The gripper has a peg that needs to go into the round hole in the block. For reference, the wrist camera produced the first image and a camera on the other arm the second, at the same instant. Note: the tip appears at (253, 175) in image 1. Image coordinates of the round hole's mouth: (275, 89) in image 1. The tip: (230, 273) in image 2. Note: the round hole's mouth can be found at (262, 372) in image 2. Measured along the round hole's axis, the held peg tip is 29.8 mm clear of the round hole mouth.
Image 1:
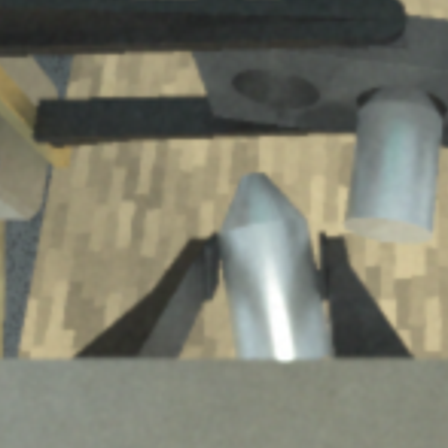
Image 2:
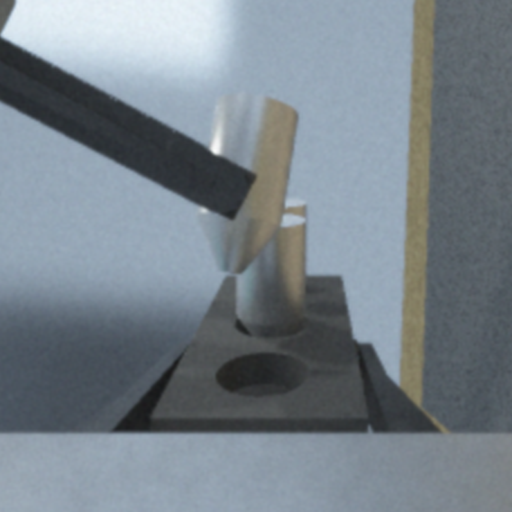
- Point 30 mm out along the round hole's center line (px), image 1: (256, 185)
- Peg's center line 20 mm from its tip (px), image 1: (266, 250)
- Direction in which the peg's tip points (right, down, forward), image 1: [-0.19, -0.93, 0.32]
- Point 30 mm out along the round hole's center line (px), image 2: (260, 271)
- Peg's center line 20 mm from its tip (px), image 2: (242, 202)
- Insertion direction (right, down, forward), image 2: [0.00, 0.98, 0.17]
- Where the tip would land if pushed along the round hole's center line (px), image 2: (232, 373)
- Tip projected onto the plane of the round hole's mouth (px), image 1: (272, 77)

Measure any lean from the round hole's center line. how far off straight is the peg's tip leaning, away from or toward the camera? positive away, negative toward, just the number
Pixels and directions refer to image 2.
-19°

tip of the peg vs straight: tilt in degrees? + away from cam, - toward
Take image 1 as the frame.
-6°

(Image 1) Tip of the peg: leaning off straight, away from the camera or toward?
Toward
